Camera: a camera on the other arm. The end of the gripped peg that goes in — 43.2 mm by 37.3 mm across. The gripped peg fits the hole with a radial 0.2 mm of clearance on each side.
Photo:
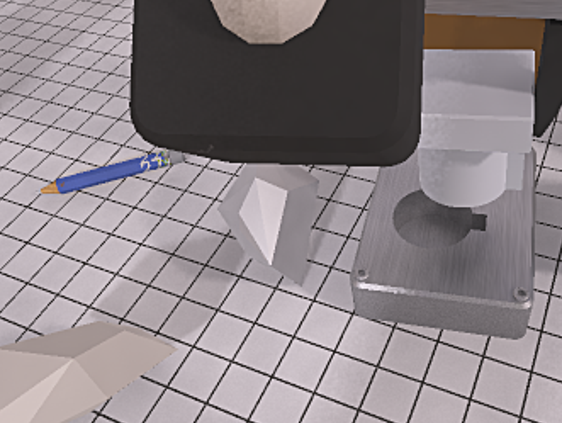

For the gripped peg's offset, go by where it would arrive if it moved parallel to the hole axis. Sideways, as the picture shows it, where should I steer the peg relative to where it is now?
Further left

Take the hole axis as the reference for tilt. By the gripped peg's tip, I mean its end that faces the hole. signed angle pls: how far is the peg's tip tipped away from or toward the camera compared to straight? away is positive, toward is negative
-7°

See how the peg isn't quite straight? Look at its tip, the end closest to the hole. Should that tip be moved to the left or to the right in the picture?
Left

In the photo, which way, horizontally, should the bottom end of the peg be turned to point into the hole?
Left

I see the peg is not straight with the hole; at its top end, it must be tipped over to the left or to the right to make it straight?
It must be tipped to the right.
